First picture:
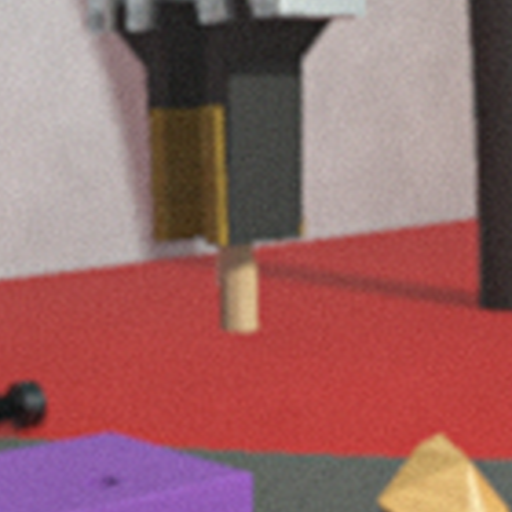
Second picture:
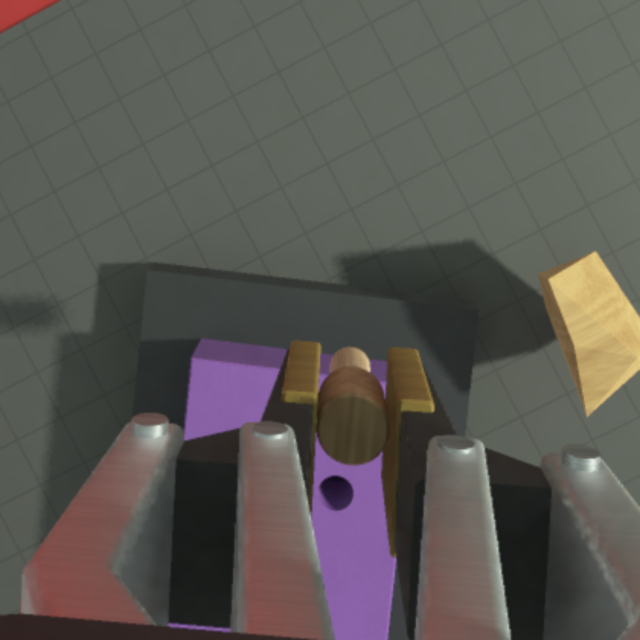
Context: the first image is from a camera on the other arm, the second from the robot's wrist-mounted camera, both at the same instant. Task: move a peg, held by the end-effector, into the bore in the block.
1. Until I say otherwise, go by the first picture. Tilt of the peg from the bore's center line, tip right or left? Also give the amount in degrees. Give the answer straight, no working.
0 degrees

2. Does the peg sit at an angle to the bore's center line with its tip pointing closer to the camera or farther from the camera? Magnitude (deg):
0 degrees

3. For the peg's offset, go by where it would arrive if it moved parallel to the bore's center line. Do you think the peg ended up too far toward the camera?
No

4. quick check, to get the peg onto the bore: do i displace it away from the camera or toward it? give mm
toward the camera, 21.8 mm

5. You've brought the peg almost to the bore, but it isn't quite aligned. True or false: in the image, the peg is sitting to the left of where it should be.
False

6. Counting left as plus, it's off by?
-29.0 mm
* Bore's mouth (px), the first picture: [99, 482]
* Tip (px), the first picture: [238, 328]
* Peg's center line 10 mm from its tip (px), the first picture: [237, 280]
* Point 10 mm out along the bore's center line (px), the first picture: [97, 432]
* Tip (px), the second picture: [349, 366]
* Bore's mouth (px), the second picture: [335, 493]
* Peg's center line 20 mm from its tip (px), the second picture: [351, 401]
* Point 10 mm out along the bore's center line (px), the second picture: [335, 513]
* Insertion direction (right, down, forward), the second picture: [0.06, -0.01, 1.00]
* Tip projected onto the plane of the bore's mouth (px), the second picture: [348, 331]
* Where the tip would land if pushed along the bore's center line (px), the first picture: [242, 450]

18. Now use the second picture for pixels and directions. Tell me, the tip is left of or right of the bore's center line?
Right
